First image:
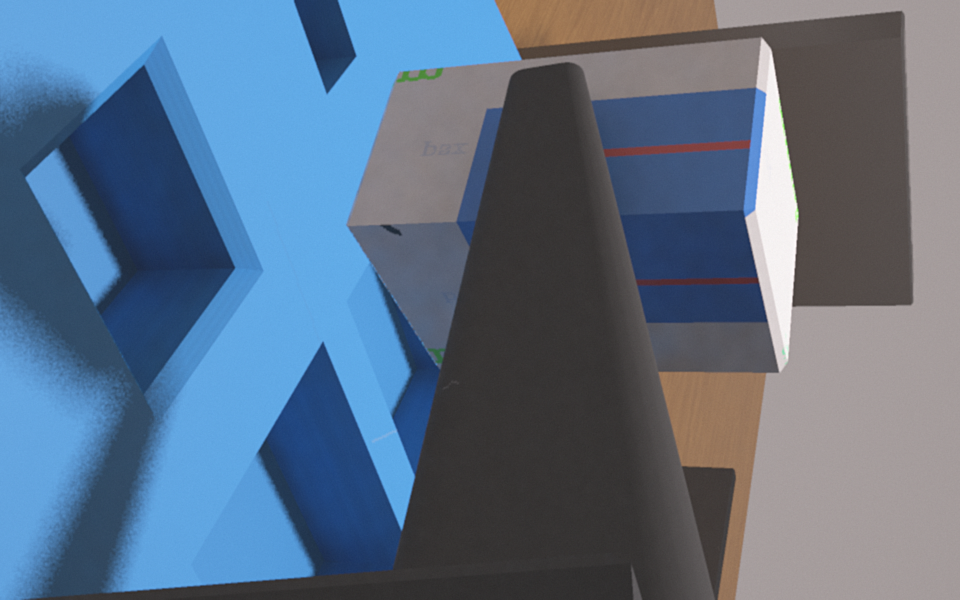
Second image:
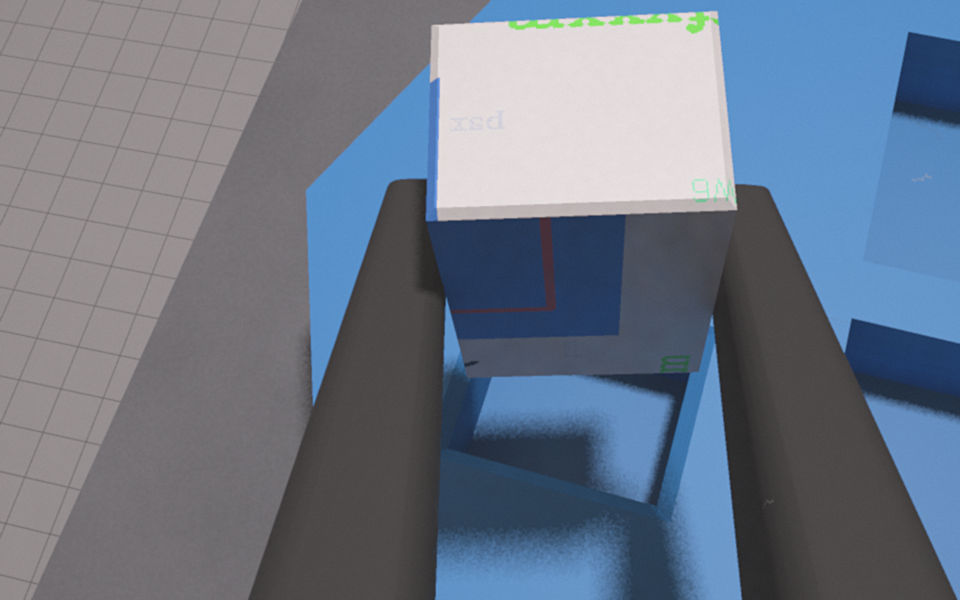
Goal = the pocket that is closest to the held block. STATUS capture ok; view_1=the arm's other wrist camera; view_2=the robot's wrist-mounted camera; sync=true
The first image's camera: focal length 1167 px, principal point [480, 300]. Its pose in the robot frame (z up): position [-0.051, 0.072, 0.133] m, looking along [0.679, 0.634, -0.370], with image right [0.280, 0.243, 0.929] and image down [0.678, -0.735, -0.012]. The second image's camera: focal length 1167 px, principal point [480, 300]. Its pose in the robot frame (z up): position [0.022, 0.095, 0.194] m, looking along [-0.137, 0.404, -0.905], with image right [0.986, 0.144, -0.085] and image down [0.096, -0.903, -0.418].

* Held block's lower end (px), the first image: [413, 226]
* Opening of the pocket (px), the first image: [160, 228]
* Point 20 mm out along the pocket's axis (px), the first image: [333, 220]
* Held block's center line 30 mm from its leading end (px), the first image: [739, 213]
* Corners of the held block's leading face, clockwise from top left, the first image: [393, 83], [467, 226], [432, 359], [345, 224]
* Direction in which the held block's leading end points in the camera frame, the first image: [-0.93, 0.01, 0.37]
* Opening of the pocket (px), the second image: [573, 390]
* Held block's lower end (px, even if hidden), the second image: [579, 295]
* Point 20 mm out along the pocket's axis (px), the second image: [571, 325]
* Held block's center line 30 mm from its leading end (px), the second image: [576, 131]
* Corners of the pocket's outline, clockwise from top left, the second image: [496, 288], [698, 338], [657, 501], [445, 443]
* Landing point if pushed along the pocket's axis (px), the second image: [581, 392]
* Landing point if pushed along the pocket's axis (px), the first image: [164, 235]

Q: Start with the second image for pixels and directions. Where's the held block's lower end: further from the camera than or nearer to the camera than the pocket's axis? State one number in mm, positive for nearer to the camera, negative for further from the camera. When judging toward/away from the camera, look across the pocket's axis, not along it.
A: 0

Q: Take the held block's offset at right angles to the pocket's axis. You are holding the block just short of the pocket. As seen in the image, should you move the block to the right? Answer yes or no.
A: No

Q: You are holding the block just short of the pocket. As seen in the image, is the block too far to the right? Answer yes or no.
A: Yes

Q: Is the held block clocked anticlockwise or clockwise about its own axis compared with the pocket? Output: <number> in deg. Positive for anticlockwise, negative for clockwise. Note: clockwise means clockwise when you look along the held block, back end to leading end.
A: 16.9

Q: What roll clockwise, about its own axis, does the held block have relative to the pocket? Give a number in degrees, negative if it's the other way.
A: -16.9

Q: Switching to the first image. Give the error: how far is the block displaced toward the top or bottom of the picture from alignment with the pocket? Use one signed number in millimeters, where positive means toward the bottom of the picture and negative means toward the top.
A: +1 mm
